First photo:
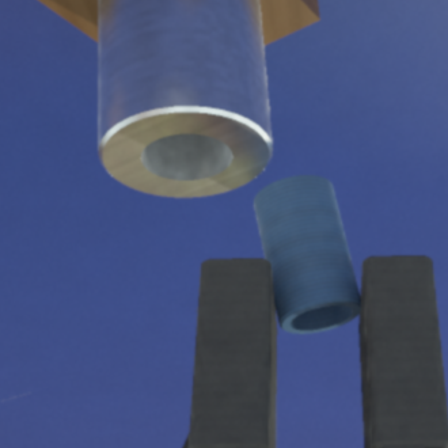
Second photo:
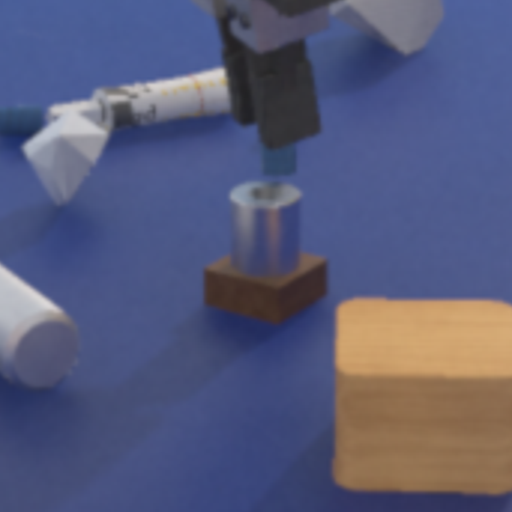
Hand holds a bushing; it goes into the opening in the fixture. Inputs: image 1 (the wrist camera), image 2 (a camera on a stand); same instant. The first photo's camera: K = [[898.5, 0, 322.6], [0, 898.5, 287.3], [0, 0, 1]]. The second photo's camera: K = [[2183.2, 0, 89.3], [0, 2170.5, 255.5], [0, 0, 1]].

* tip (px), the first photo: (293, 196)
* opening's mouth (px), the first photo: (187, 158)
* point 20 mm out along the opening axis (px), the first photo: (194, 321)
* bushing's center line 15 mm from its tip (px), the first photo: (318, 305)
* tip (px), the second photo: (279, 172)
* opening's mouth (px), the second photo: (265, 193)
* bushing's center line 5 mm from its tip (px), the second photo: (278, 155)
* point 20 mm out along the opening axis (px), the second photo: (265, 126)
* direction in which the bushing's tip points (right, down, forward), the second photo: [0.07, 0.96, 0.27]
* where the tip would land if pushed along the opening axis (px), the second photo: (279, 174)
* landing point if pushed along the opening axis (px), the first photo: (293, 190)

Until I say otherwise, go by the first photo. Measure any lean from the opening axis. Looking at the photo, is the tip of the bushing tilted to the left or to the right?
To the left.

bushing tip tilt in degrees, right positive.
-7

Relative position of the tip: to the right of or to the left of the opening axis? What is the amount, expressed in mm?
right, 12.4 mm

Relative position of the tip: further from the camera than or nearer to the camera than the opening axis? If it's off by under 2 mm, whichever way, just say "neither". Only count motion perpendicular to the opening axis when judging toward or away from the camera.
further

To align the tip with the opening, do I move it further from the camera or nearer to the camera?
nearer

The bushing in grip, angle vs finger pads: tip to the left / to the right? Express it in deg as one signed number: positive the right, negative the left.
-11

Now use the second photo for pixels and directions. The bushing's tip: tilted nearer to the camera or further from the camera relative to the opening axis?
nearer
